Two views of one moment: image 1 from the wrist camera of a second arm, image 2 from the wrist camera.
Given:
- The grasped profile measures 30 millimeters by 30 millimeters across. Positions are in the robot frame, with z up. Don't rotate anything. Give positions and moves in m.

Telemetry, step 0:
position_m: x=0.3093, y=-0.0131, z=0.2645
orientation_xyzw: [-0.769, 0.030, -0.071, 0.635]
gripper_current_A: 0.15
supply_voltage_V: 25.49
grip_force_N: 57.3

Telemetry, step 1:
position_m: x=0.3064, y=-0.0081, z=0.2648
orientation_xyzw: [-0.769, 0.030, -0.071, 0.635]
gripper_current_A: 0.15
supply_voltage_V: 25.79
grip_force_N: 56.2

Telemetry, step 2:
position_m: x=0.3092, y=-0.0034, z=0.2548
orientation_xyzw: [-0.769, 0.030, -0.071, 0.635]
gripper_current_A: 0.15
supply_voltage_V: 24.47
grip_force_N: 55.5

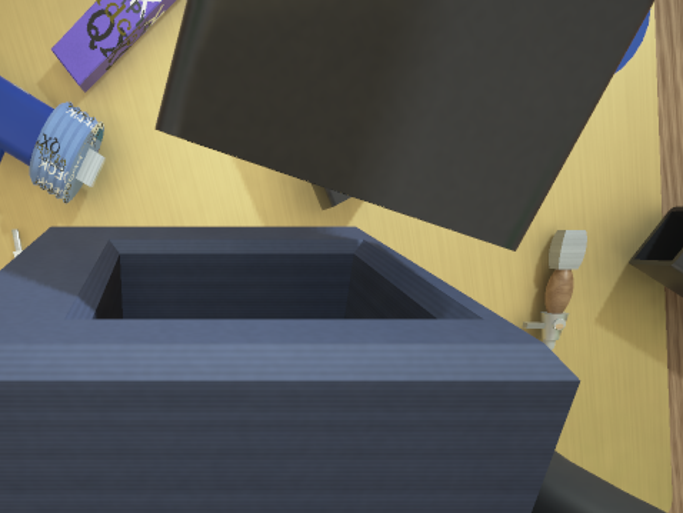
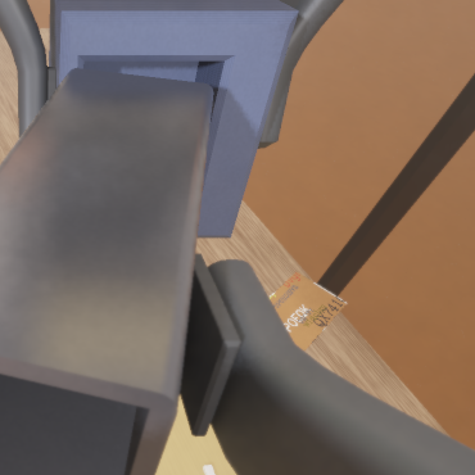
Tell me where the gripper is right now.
x=0.3092, y=-0.0034, z=0.2548
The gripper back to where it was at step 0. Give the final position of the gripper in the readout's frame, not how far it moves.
x=0.3093, y=-0.0131, z=0.2645
